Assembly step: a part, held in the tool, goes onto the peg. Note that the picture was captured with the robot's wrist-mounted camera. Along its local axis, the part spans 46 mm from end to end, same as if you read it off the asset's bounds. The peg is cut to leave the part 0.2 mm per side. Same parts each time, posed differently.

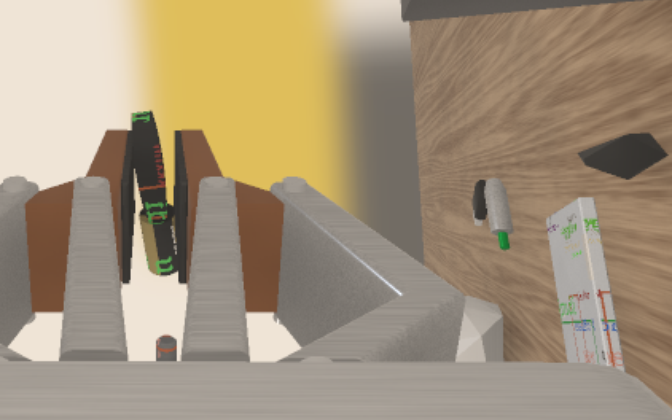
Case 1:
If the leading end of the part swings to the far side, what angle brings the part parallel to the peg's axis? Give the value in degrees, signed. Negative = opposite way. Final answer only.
-12.0
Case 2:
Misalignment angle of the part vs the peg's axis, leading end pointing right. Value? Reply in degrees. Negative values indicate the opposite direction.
7.6
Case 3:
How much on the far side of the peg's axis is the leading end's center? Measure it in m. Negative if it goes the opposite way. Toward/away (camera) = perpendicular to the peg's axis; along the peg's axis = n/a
0.0059

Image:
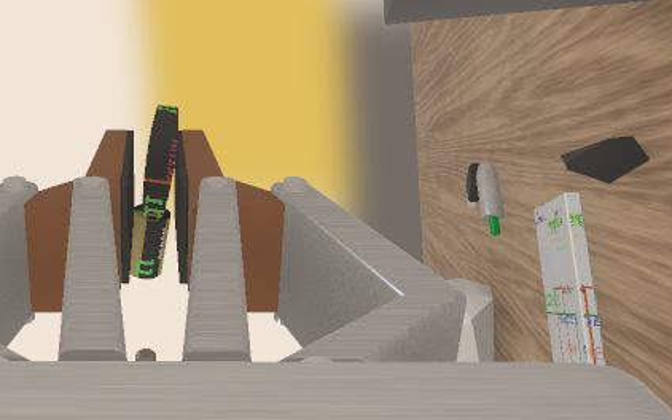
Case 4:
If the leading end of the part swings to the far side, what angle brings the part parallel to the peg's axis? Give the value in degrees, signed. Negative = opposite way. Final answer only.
-1.0
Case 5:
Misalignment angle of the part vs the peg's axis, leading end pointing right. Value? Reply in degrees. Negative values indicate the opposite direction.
-8.9
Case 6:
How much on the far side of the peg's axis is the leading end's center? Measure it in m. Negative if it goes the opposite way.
0.0024

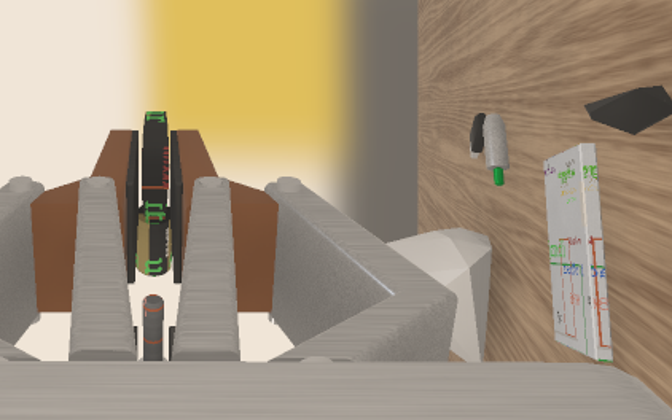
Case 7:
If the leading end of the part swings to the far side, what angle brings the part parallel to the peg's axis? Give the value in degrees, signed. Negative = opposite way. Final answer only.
-4.0
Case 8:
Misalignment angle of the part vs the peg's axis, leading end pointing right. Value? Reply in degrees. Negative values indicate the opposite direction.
-0.7
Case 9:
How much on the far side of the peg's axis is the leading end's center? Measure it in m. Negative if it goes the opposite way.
0.0053

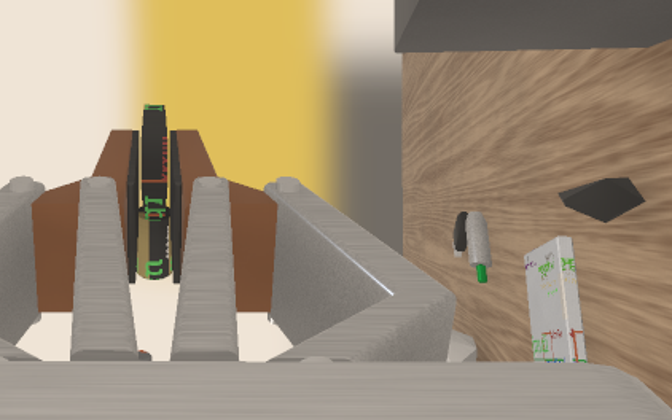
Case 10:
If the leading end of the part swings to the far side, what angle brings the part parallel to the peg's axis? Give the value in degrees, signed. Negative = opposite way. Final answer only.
-3.9
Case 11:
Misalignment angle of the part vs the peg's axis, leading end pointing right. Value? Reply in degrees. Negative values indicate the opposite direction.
3.7
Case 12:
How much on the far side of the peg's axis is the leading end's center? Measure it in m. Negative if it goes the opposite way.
0.0026

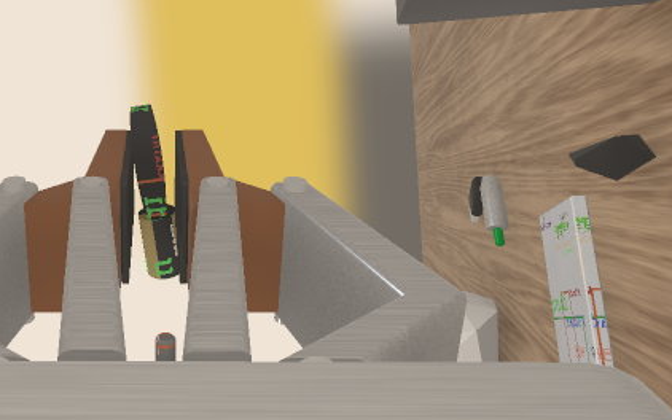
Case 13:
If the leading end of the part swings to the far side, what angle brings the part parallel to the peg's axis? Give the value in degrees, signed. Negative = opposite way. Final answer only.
-2.5
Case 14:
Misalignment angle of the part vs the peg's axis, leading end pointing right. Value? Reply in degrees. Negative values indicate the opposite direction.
8.2
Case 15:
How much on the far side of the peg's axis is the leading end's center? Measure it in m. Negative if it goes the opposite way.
-0.0023

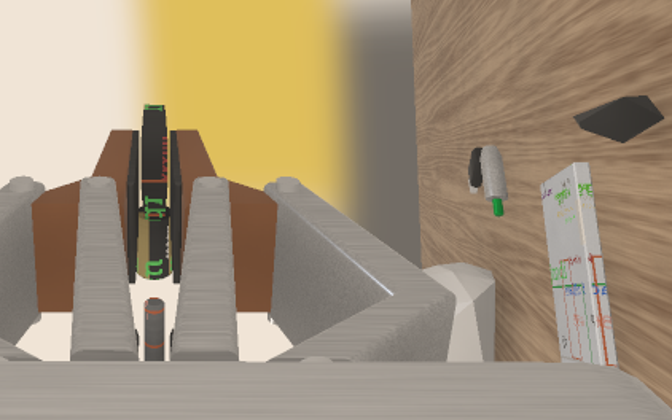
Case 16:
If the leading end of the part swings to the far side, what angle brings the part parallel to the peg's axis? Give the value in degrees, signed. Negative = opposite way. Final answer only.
0.0
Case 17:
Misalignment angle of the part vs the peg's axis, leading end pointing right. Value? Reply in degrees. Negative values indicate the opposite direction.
0.0
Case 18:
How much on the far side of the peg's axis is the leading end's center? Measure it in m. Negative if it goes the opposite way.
0.0000
